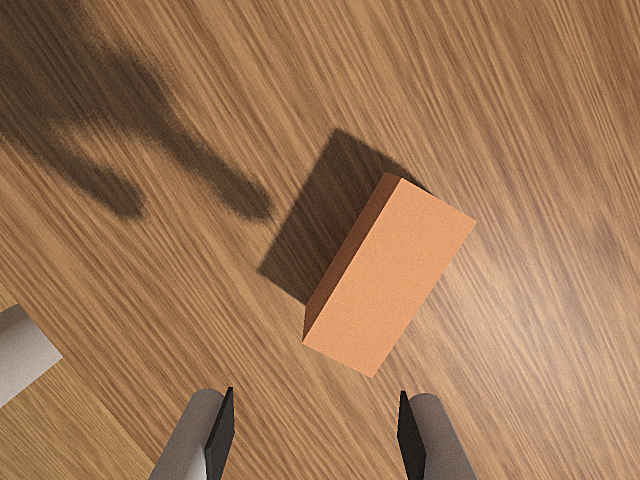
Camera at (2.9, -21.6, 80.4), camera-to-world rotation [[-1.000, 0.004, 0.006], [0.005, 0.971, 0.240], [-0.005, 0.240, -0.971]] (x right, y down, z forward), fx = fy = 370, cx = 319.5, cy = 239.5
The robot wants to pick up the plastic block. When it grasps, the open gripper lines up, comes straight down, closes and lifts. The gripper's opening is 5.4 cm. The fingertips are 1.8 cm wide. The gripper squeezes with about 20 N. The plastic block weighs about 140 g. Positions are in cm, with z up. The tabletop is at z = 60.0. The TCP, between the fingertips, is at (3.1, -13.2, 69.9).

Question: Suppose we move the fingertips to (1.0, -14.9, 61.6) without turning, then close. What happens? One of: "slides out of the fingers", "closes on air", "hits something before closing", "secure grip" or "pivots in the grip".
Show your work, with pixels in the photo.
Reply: Open fingertips: (307, 275) and (408, 277)
Their height above the table: 1.6 cm
Way in: a finger hits the plastic block at (423, 301).
Answer: hits something before closing

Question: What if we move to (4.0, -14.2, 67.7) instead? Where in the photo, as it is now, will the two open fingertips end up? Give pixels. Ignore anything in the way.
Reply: (222, 345) and (364, 348)

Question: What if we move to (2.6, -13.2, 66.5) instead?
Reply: (264, 352) and (393, 355)
